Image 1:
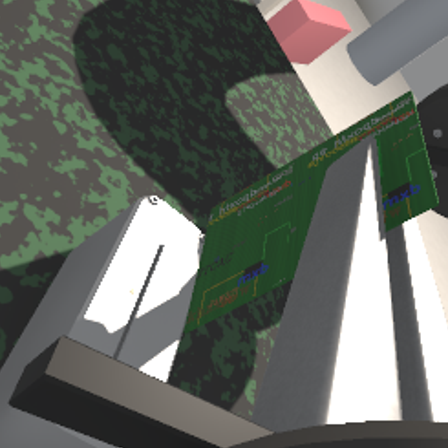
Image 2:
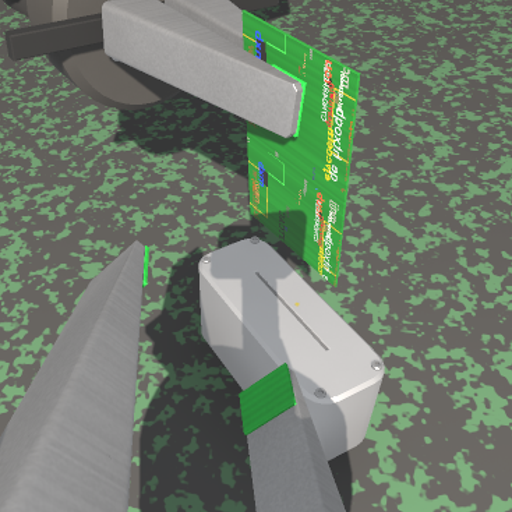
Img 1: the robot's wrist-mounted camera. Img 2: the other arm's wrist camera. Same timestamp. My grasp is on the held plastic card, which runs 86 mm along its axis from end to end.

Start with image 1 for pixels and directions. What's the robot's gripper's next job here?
Swing the held plastic card's tail end 4° up in the image and 3° towards the camera, pivoting on its tip. Turn it 4° clockwise, as seen from its tail end. Move the held plastic card 2 mm up in the image and 3 mm away from the camera. Then guide it straight in.

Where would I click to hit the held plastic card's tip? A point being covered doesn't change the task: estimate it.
[199, 264]

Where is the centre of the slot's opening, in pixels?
[140, 297]

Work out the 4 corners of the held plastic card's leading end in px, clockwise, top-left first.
[210, 210], [212, 212], [185, 330], [183, 328]

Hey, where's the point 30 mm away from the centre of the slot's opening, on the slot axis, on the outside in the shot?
[196, 260]

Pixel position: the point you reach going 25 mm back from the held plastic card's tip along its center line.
[257, 232]

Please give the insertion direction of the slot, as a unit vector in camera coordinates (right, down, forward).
[-0.77, 0.52, 0.38]

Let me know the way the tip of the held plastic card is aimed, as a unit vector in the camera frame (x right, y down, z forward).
[-0.82, 0.47, 0.33]

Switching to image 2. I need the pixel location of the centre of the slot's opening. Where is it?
[289, 307]

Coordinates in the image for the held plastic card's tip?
[290, 247]

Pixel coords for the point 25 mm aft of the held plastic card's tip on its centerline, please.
[292, 199]

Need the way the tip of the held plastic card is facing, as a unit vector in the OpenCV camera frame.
[0.12, 0.63, 0.76]

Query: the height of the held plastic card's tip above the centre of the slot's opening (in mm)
32

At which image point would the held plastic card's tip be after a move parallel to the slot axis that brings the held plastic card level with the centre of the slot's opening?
[285, 303]

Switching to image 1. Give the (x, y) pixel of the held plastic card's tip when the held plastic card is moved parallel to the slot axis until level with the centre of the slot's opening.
[138, 304]

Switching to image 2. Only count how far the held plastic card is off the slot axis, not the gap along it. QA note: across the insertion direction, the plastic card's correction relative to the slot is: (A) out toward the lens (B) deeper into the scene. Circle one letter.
A
